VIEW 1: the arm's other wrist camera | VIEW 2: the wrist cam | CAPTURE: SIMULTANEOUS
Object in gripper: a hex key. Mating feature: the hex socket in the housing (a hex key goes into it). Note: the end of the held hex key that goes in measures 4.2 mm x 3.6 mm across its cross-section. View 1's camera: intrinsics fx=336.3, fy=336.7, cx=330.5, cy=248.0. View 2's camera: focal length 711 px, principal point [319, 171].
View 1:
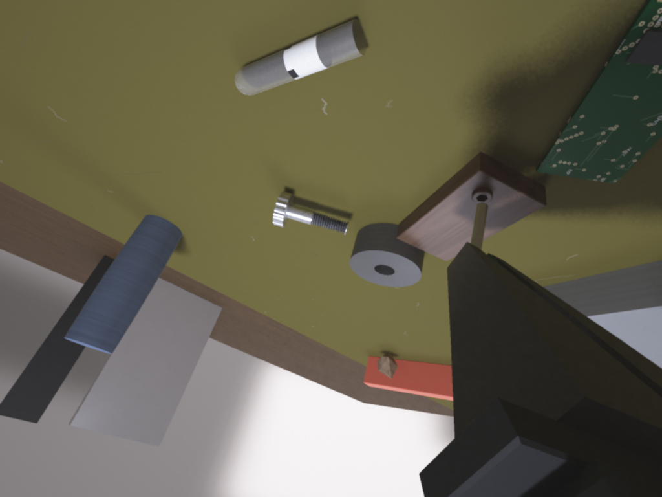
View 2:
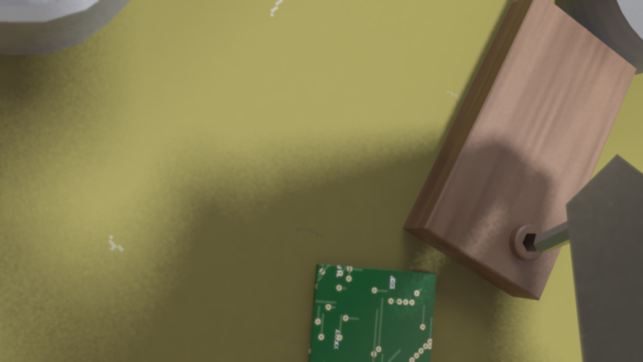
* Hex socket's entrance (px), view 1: [482, 198]
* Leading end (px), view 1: [482, 204]
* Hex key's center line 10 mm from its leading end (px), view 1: [478, 228]
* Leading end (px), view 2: [540, 245]
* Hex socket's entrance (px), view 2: [531, 242]
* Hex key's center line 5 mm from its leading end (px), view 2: [556, 237]
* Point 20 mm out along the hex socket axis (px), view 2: [598, 244]
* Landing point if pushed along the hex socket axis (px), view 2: [530, 244]
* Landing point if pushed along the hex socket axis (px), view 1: [483, 197]

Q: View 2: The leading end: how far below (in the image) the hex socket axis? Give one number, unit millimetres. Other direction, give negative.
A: +0.5

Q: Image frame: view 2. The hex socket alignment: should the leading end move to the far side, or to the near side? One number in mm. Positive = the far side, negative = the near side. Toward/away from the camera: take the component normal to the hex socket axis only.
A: +0.3

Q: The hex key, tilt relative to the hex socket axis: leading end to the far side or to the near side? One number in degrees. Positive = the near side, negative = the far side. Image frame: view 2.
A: +1

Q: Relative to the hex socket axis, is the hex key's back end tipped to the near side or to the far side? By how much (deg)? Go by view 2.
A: 1° to the far side
